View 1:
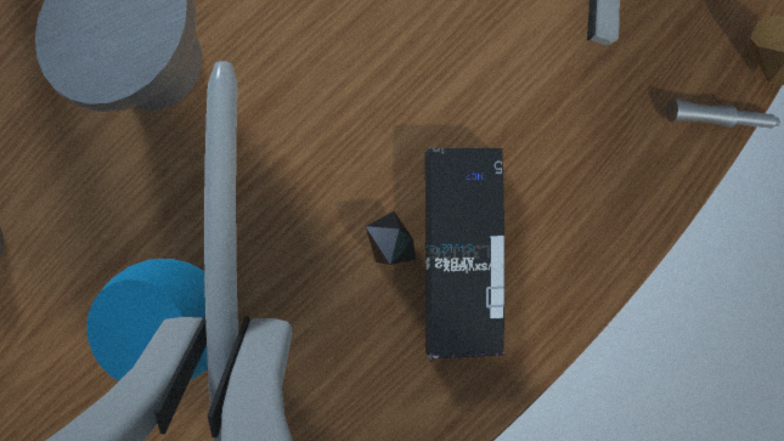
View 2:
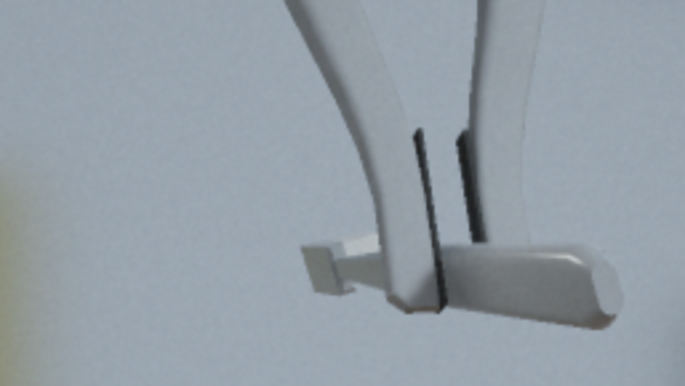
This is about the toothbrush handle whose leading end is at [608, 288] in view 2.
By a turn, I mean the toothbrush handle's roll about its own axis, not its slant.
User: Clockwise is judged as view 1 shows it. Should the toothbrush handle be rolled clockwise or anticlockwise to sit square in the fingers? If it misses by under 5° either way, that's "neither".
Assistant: anticlockwise
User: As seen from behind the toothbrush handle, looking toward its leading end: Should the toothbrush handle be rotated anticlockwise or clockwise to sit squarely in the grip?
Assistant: anticlockwise
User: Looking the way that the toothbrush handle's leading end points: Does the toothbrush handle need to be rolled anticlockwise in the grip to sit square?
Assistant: yes
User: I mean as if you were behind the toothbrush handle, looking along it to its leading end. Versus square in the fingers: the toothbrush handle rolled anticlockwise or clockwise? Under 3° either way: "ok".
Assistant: clockwise
